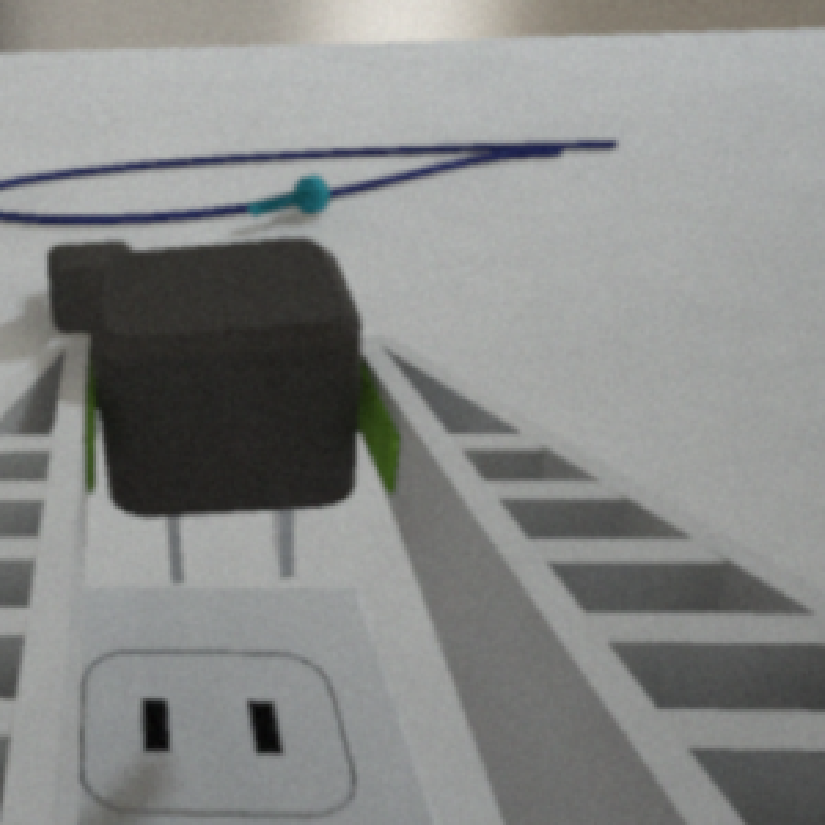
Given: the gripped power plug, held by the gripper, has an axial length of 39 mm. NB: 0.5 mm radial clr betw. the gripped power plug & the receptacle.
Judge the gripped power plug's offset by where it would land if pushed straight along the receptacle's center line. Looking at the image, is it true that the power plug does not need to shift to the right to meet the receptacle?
Yes

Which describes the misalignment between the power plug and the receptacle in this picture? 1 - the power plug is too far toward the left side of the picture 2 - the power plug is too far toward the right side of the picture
2

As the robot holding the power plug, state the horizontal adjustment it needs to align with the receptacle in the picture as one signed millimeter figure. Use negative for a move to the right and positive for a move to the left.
+2 mm

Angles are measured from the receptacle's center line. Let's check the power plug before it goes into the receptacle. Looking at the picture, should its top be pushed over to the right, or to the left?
Right

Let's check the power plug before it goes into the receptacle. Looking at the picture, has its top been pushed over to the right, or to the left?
Left

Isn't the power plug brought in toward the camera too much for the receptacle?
No

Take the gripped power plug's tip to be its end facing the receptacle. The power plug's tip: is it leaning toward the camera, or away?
away

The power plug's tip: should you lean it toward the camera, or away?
toward

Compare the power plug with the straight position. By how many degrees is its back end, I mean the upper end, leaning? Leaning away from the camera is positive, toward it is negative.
-8°
